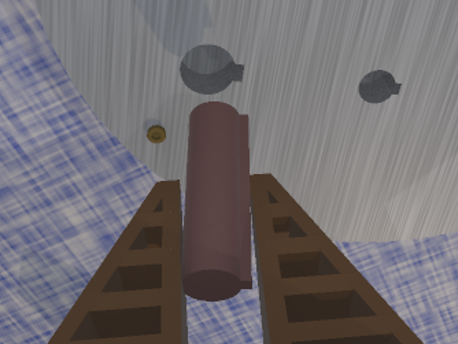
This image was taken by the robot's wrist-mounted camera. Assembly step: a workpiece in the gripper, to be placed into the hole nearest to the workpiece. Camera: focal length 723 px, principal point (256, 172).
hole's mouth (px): (207, 70)
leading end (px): (214, 119)
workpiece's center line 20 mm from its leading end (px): (213, 197)

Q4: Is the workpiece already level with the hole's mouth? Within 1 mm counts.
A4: no
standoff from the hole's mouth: 1.02 cm
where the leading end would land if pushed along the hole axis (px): (212, 95)

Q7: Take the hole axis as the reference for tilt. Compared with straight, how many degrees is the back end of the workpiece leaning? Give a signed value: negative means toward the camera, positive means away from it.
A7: +16°

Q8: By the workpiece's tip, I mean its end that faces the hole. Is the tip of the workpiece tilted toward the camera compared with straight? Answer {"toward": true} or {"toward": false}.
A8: {"toward": true}

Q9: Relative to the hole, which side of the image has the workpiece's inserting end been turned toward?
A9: Right

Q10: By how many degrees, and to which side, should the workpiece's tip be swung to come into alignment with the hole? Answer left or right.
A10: 4 degrees, left

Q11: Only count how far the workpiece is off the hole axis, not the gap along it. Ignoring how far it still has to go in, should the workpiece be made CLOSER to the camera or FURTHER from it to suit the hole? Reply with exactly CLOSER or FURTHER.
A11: CLOSER

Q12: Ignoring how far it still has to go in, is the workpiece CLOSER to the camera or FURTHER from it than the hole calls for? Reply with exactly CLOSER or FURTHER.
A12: FURTHER

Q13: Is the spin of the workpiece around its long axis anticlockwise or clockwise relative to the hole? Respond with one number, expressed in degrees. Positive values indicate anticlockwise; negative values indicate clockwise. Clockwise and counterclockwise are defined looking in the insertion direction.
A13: 10

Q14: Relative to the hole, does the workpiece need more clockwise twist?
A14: Yes.
